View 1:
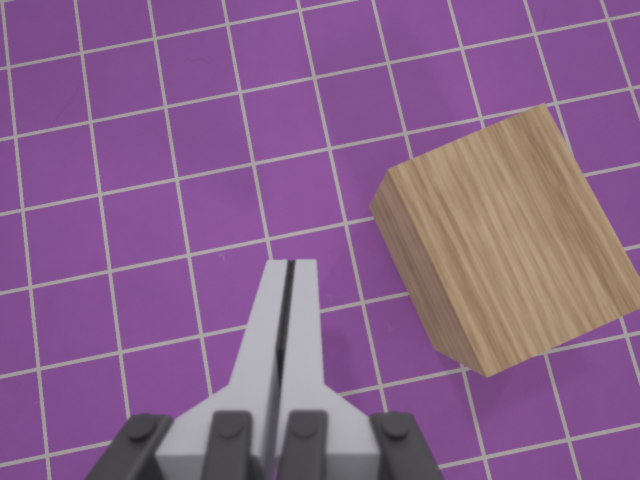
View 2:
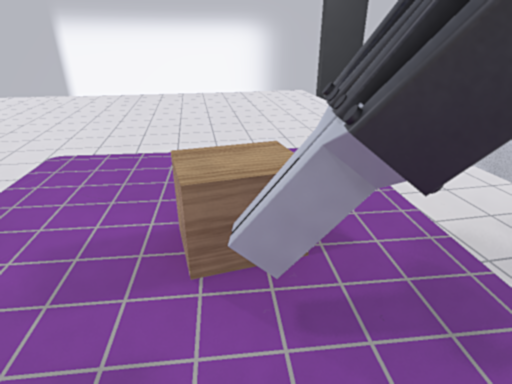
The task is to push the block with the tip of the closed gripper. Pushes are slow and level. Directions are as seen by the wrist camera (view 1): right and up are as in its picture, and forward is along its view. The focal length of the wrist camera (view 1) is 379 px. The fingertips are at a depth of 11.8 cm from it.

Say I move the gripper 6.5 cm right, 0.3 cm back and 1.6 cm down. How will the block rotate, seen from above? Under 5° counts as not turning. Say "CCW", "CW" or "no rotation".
CCW

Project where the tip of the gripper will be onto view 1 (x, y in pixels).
(508, 340)
